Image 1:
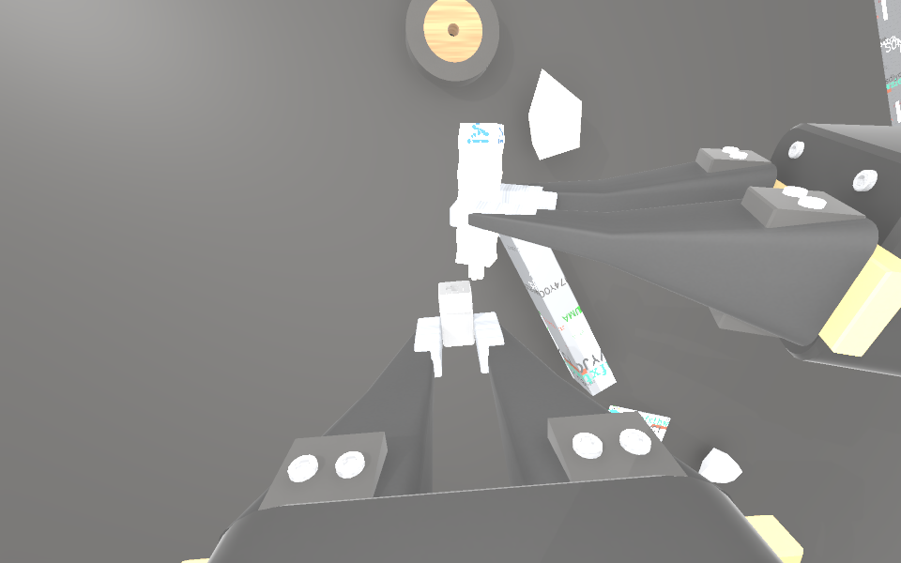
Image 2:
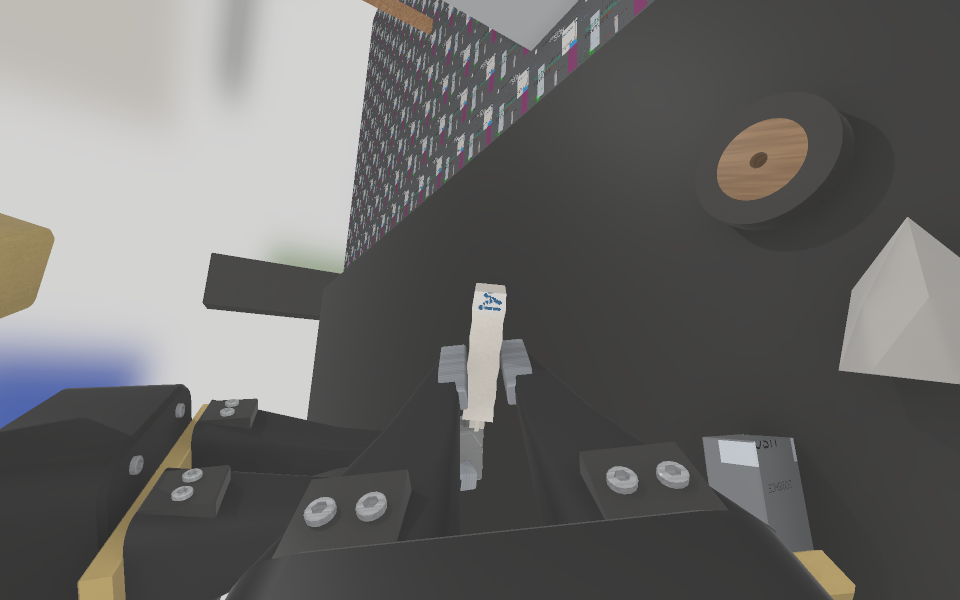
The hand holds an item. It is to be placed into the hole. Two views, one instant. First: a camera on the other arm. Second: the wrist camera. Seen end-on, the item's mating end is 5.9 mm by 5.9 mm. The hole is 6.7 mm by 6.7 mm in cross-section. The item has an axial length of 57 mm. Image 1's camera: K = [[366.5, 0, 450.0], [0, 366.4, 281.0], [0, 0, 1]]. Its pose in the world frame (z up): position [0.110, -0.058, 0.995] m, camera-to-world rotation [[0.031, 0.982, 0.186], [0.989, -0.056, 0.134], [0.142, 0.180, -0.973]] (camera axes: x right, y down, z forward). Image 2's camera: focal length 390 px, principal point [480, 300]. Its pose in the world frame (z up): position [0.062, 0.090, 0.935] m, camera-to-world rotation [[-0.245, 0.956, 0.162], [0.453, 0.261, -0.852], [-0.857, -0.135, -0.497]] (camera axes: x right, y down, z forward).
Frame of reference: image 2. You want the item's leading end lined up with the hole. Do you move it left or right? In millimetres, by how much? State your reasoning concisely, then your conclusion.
Leading end at [476, 427], hole at [464, 422]
Gap along the axis ≈ 2.4 mm
Pushed straight in, it lands at [476, 432]
Its miss has a component of 12.5 px right
Scale that way ≈ 2.46 px/mm
Offset = 12.5 / 2.46 = 5.1 mm
=> left, 5.1 mm

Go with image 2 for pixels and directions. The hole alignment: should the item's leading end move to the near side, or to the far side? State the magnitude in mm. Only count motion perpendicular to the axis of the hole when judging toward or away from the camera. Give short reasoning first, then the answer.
Image 2: leading end at [476, 427], hole at [464, 422]
Image 1: leading end at [475, 277], hole at [454, 287]
Let g be the gap along the axis, d the offset away from image 2's camera, and s the offset to the right in image 2
s ≈ 5.1 mm
In image 2 it looks -1.6 mm out along the axis: 0.88 g + 0.48 d - 0.01 s = -1.6
In image 1 it looks 8.9 mm across the axis (right is positive): -0.94 d + 0.33 s = 8.9
Solving: g = 2.4 mm, d = -7.7 mm
=> far side, 7.7 mm

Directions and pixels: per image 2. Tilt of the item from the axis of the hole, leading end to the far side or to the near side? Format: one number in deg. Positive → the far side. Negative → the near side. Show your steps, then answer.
If it were straight, the item would be seen about 61° from end-on
It's seen about 56° from end-on
Its tail end leans 61 - 56 = 5° to the near side, so its leading end points to the far side
=> 5

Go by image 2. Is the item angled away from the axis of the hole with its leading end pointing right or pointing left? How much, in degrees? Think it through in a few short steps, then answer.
Leading end at [476, 427]
50 mm back along its center line: [488, 306]
If it were straight, that would be at [480, 303]
The difference has a component of 8.5 px right
At about 2.73 px/mm, that's 8.5 / 2.73 = 3.1 mm
Its tail end leans asin(3.1 / 50) = 4° that way, so its leading end points left
=> left, 4°

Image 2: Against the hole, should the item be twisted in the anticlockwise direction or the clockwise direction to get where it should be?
anticlockwise

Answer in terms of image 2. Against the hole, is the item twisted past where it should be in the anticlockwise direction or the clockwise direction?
clockwise

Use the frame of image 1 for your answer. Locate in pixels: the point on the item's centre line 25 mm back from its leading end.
[478, 215]

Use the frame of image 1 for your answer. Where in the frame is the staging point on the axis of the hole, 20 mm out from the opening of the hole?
[450, 239]

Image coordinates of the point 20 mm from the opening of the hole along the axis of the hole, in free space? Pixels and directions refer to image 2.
[465, 377]

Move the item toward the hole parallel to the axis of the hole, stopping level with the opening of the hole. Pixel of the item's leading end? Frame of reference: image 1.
[476, 283]
